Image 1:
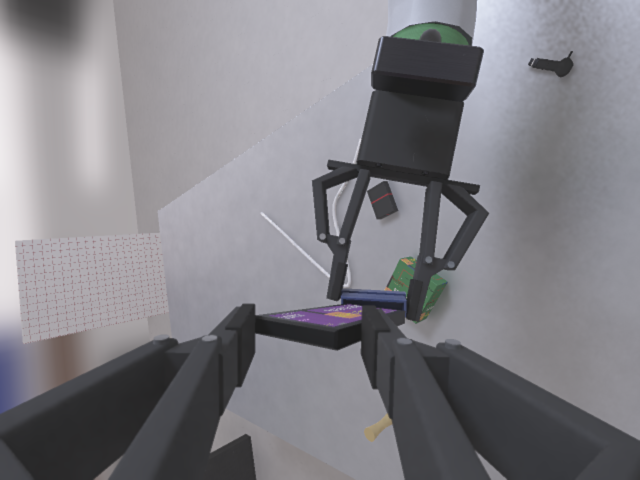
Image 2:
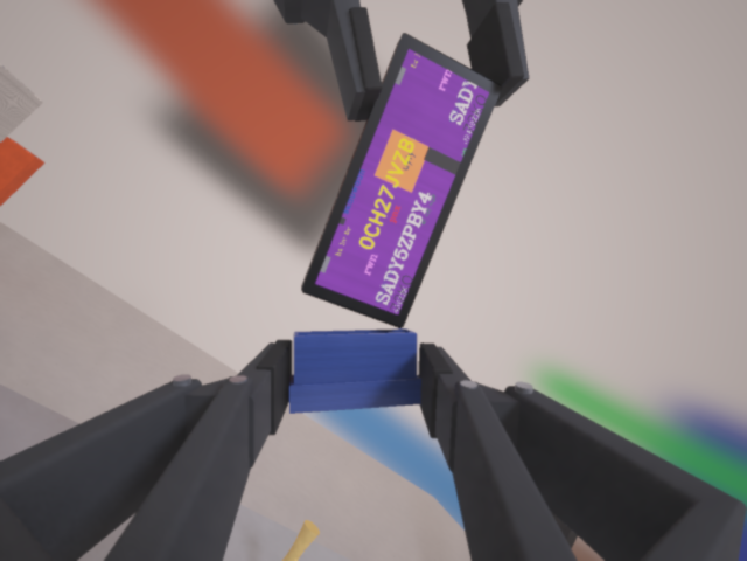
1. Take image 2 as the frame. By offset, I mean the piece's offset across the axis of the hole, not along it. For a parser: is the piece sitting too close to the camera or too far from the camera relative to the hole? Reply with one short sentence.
It is too far from the camera.
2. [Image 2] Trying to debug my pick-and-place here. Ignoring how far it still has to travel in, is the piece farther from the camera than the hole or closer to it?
Farther
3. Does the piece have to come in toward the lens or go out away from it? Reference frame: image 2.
in
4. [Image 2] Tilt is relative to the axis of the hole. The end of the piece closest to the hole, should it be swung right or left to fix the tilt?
It should be swung right.
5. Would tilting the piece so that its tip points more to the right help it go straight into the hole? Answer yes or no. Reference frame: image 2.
yes
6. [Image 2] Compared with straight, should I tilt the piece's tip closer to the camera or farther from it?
Closer to the camera.
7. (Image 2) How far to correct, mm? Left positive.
-1.4 mm
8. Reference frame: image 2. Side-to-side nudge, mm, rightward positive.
1.4 mm
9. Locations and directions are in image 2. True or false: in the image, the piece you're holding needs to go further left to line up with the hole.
False
